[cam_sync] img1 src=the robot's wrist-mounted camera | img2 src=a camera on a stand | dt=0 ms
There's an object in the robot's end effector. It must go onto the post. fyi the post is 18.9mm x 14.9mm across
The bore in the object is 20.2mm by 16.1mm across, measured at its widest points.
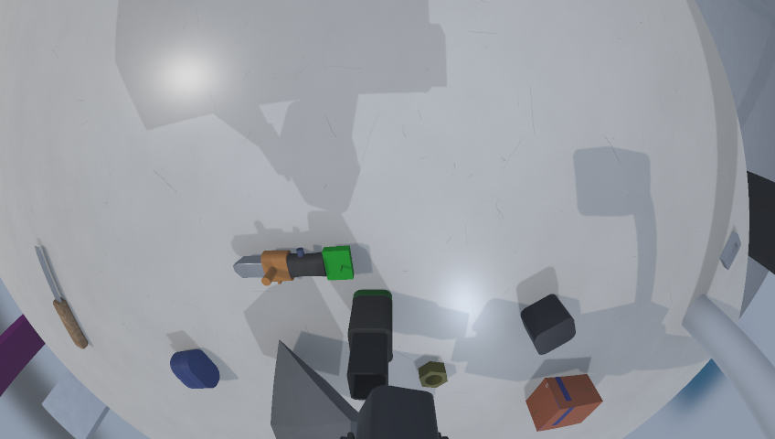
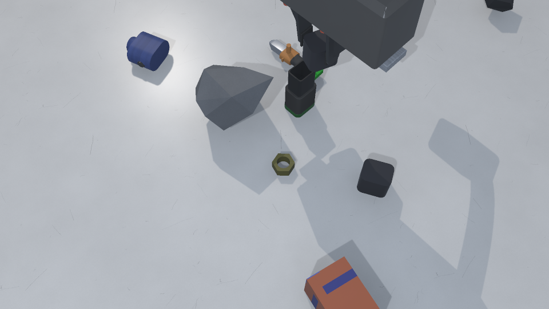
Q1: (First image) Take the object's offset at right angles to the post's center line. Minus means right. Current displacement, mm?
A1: -9.1 mm
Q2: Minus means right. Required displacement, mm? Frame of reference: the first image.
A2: 9.1 mm
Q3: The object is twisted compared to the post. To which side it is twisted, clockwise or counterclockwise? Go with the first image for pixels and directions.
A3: Clockwise
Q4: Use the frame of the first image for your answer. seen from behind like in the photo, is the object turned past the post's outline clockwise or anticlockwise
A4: clockwise
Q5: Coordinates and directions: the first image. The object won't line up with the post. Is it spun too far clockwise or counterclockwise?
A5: It's spun 20° too far clockwise.
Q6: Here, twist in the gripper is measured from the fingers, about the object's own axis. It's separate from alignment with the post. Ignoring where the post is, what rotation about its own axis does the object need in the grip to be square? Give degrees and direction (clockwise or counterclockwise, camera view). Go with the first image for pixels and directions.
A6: 20° counterclockwise
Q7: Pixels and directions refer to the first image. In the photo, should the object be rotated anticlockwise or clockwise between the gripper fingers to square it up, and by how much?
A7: It should be rotated 20° anticlockwise between the fingers.
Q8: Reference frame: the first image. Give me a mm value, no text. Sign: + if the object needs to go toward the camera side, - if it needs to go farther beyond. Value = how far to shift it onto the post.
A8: -9.2
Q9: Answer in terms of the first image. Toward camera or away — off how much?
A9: 9.2 mm toward the camera.
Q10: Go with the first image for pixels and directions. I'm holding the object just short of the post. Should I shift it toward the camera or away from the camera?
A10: I should shift it away from the camera.
